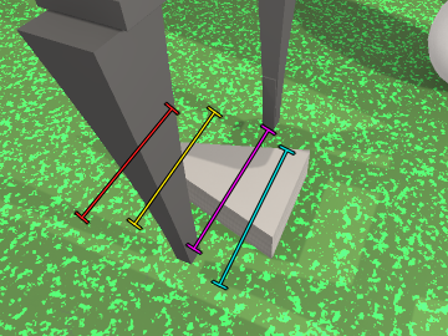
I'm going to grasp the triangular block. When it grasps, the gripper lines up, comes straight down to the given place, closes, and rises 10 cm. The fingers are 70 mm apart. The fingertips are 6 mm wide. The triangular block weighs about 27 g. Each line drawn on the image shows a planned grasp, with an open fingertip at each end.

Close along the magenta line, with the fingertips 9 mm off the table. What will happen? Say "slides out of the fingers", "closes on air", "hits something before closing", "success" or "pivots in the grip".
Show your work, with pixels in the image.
Open fingertips: [194, 248] and [268, 129]
Way in: clear.
The fingers overlap it by 7 mm from their tips.
Width at the pads: 32 mm
Once gripped, the pads press on it about 15° from head-on.
Weight: about 27 g
Center of mass: [235, 184], 1 mm horizontally from the middle of where it's gripped
The pads can hold that.
Answer: success
